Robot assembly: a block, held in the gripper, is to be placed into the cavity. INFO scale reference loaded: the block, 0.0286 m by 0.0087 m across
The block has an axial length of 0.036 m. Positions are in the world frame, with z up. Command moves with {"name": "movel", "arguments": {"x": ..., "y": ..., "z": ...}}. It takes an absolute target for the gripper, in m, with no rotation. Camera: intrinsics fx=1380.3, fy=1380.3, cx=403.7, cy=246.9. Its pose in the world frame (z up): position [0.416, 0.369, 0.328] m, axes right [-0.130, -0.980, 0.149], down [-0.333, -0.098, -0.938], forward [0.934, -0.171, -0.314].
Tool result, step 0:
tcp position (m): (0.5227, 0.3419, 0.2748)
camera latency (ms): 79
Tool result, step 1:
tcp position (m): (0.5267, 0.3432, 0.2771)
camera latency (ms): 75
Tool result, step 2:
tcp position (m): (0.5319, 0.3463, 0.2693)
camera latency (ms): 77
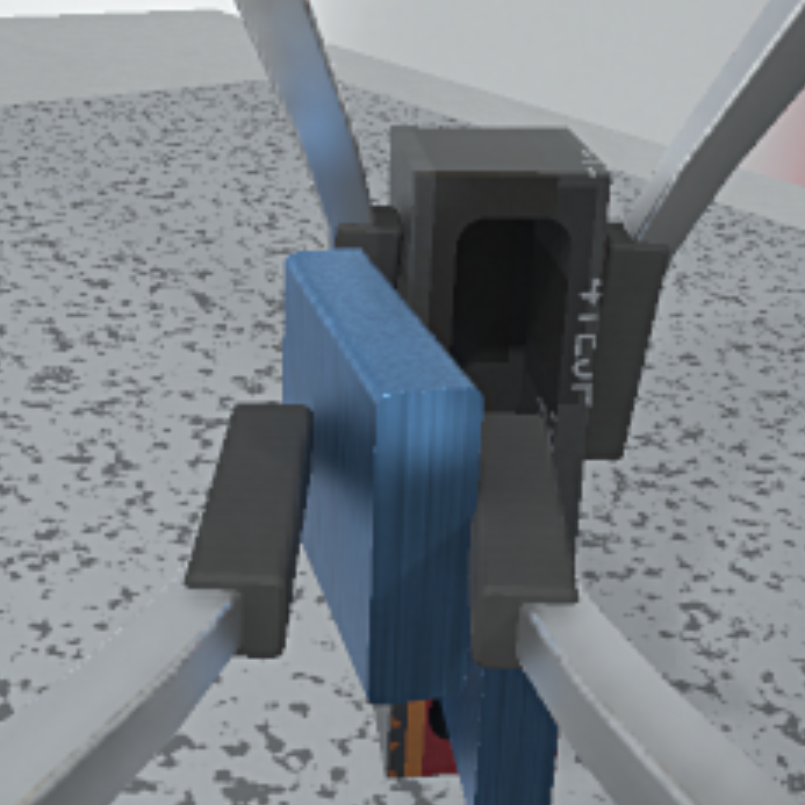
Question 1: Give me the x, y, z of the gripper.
(0.5319, 0.3463, 0.2693)

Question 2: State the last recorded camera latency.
77 ms

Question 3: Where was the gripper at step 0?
(0.5227, 0.3419, 0.2748)
